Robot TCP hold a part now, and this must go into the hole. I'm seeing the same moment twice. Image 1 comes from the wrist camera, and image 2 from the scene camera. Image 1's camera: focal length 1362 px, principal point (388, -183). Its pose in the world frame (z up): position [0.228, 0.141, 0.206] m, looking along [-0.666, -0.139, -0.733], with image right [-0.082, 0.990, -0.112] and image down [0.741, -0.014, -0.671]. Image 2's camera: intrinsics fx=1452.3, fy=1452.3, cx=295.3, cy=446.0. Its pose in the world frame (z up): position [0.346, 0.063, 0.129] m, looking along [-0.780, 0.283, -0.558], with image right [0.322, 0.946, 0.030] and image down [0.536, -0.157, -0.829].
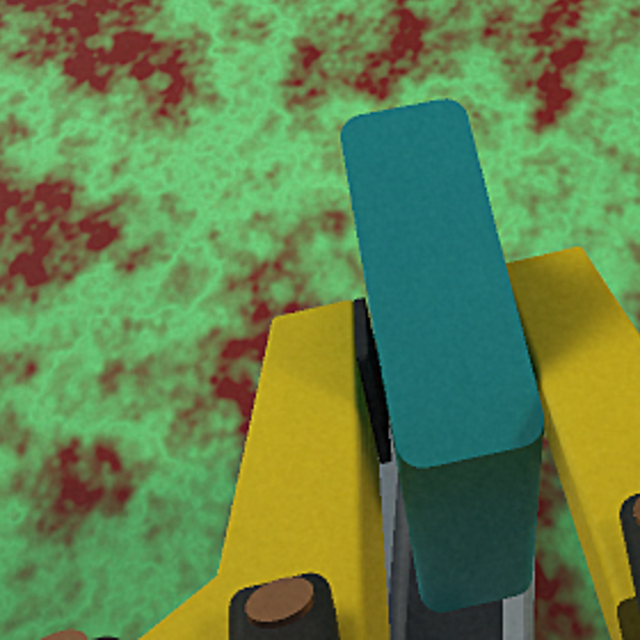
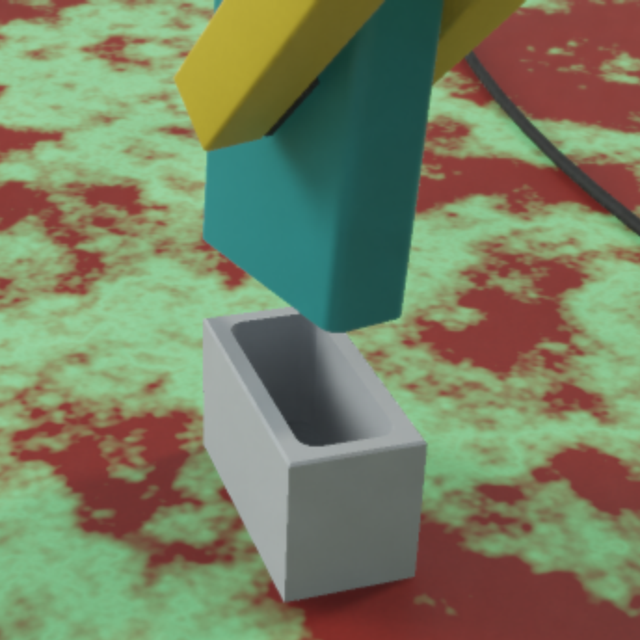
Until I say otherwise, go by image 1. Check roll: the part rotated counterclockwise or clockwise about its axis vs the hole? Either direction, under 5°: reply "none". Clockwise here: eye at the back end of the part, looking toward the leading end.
counterclockwise
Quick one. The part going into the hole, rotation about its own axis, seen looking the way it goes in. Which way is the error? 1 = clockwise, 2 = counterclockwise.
2
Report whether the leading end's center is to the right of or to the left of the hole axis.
right
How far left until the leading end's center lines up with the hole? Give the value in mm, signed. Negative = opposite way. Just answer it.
+2.9
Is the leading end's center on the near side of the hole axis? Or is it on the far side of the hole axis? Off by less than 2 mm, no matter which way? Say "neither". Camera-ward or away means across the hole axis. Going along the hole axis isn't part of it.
far side
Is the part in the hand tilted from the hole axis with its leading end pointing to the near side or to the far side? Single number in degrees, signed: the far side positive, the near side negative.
+1
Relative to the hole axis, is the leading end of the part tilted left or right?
left
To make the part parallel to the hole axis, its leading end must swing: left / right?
right
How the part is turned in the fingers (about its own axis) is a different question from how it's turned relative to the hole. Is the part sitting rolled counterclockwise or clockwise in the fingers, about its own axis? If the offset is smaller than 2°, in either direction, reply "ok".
ok
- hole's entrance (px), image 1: (448, 540)
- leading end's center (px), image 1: (448, 445)
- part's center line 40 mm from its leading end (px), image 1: (437, 309)
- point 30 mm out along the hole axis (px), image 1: (425, 461)
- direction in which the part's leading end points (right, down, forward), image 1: [0.06, 0.67, 0.74]
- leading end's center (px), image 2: (298, 273)
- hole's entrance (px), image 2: (308, 375)
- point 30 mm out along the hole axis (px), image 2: (316, 176)
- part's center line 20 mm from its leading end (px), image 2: (310, 138)
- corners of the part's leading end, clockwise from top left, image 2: (196, 234), (270, 219), (408, 316), (330, 336)
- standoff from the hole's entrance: 12.3 mm
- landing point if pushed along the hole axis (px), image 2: (295, 350)
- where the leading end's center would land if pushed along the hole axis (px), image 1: (456, 478)
